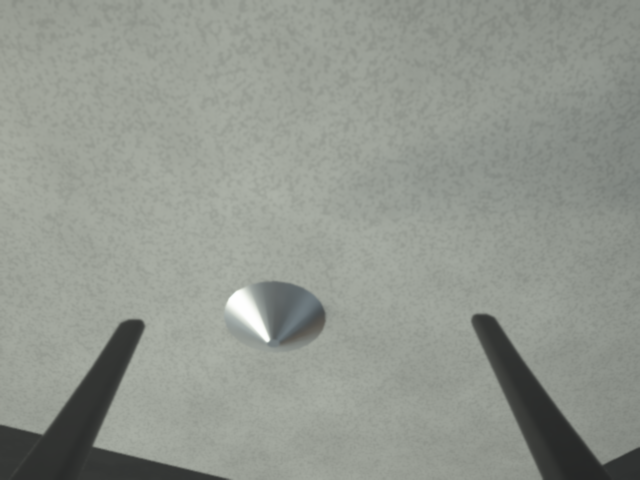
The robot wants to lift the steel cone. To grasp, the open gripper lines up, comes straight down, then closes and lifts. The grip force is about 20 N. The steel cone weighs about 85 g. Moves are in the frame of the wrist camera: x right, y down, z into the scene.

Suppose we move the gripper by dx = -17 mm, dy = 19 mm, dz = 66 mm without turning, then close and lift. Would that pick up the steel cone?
No

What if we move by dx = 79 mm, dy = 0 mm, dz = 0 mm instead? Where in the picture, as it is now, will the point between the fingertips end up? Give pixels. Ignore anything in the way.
(572, 321)

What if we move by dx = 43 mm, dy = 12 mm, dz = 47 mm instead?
(415, 326)

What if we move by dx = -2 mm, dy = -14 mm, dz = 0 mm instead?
(303, 274)
